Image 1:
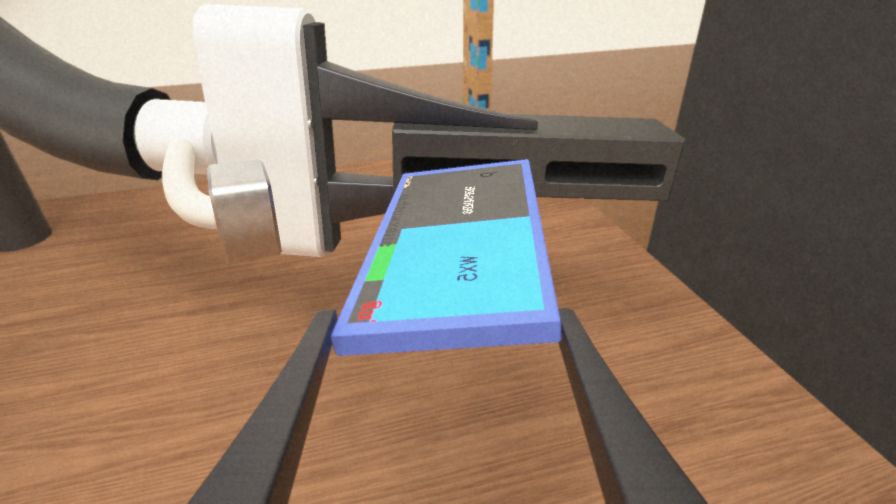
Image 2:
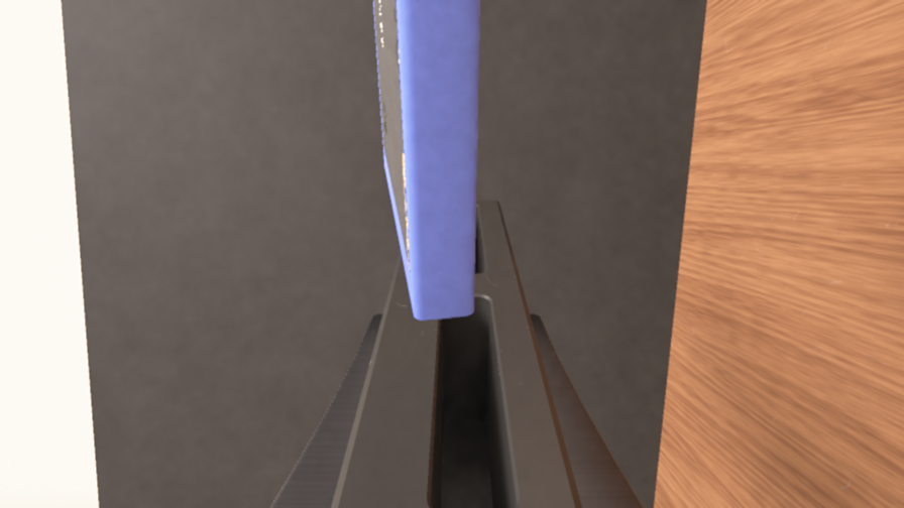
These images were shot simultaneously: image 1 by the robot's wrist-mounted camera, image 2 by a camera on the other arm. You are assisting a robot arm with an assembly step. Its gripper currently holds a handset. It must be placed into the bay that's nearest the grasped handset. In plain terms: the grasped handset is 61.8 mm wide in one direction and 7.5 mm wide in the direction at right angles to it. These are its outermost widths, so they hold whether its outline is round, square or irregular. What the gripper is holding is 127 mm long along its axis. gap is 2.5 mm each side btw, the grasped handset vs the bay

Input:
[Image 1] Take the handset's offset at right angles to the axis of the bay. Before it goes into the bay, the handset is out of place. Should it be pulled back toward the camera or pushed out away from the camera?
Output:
Pushed out
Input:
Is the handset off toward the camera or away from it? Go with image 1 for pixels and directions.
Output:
toward
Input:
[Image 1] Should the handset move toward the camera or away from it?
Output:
away
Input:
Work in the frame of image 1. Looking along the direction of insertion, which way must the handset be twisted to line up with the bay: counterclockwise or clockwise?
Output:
clockwise
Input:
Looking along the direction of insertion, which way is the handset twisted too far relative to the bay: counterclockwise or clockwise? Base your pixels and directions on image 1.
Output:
counterclockwise
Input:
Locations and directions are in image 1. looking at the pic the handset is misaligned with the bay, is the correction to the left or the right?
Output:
to the left
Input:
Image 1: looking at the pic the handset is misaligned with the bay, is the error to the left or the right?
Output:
to the right
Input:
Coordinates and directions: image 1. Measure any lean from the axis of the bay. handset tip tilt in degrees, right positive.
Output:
5
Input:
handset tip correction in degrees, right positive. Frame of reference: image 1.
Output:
-5
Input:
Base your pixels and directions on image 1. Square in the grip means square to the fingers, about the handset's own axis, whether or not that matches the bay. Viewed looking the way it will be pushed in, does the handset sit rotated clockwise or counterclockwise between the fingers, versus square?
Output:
counterclockwise
